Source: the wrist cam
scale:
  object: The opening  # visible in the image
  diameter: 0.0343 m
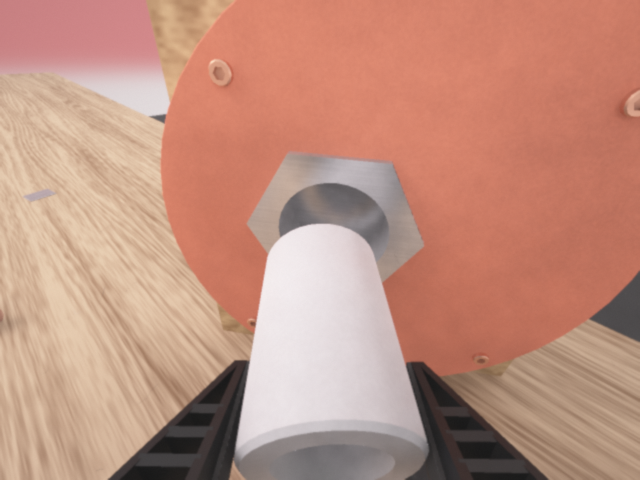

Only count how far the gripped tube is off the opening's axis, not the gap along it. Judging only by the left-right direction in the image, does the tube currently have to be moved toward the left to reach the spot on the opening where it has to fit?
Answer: No
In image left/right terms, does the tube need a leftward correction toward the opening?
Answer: No
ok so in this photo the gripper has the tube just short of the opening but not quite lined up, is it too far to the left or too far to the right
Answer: too far to the left
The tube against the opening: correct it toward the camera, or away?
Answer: toward the camera
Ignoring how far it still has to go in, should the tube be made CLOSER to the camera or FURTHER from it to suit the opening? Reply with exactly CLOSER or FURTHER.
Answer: CLOSER
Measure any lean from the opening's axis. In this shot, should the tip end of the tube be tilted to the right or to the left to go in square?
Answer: It should be tilted to the right.
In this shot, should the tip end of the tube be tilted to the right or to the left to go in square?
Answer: It should be tilted to the right.
